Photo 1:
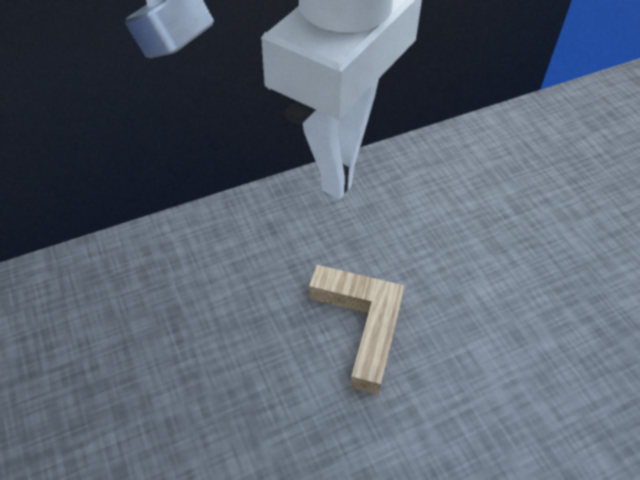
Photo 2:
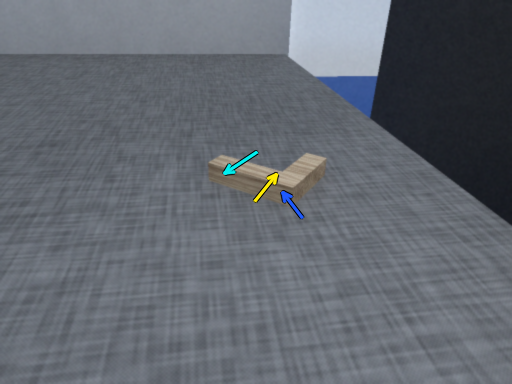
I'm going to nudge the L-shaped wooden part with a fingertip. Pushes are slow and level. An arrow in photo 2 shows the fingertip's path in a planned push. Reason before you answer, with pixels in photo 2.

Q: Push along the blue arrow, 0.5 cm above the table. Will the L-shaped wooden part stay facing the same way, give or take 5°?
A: Center of mass: (273, 177)
Path: (301, 217) to (283, 192)
Looking along the push, its line passes 0.1 cm right of the center of mass.
That leaves almost no lever to turn it.
Answer: Yes.
